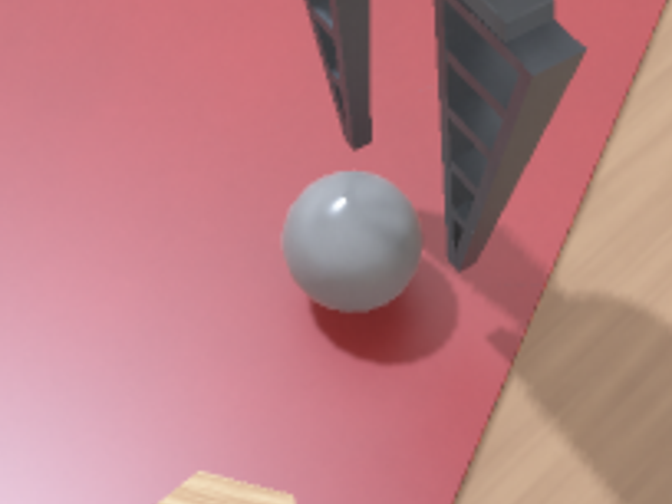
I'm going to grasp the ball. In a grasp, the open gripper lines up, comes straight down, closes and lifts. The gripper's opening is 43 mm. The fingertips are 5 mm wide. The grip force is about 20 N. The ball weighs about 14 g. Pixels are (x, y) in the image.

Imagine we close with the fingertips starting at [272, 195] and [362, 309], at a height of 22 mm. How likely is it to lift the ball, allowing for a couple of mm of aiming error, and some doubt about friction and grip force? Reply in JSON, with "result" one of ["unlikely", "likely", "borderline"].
{"result": "borderline"}
